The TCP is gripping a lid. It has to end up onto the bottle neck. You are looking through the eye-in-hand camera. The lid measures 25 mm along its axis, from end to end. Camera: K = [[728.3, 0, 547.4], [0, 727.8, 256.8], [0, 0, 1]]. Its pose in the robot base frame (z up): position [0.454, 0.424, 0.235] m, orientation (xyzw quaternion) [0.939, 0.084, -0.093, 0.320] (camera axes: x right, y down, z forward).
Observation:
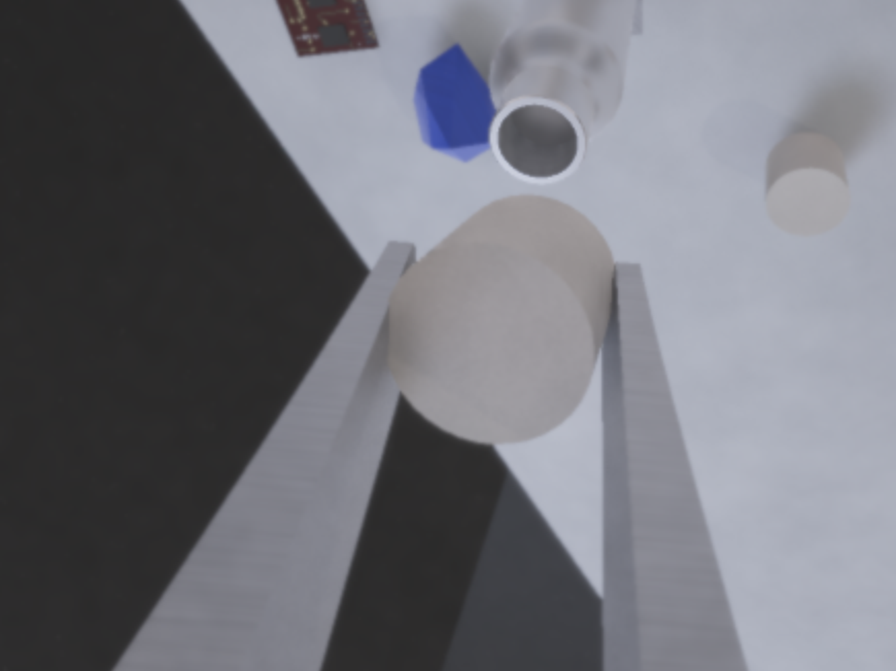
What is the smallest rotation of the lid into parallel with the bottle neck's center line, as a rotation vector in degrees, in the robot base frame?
[18, 6, -2]
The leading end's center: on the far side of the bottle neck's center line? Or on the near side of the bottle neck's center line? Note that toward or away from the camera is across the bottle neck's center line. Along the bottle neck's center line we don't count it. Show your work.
Leading end at (531, 278), bottle neck at (537, 142)
Gap along the axis ≈ 44.5 mm
Pushed straight on, it lands at (566, 139)
Its miss has a component of 10.6 px to the near side
Scale that way ≈ 4.49 px/mm
Offset = 10.6 / 4.49 = 2.4 mm
Final answer: near side
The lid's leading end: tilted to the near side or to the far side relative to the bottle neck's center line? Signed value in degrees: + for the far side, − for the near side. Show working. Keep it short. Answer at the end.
Leading end at (531, 278)
20 mm back along its center line: (496, 331)
If it were straight, that would be at (506, 375)
The difference has a component of 33.2 px to the near side
At about 5.67 px/mm, that's 33.2 / 5.67 = 5.9 mm
Its back end leans asin(5.9 / 20) = 17° that way, so its leading end points to the far side
Final answer: +17
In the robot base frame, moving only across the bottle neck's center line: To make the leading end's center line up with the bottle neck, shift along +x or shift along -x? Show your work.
Move right ≈ -5.4 mm, along [0.99, -0.15, -0.09]
Move to the far side ≈ 2.4 mm, along [-0.14, -0.99, 0.03]
x: -5.4 × 0.99 + 2.4 × -0.14 = -5.7 mm
Final answer: -x
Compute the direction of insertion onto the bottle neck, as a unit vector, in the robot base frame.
[-0.09, -0.02, -1.00]
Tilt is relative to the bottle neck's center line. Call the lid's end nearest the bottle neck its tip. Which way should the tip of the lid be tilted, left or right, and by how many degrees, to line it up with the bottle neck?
Left, 8 degrees
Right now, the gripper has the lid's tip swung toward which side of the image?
Right
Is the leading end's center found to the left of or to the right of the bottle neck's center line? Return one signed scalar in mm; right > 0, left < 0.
+5.4
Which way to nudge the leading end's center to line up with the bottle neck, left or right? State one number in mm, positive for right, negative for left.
-5.4
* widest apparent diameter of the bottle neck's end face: 100 px
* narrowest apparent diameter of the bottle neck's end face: 88 px
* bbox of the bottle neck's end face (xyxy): [488, 96, 586, 185]
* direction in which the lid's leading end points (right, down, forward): [0.19, -0.30, 0.93]
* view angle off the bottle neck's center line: 29 degrees
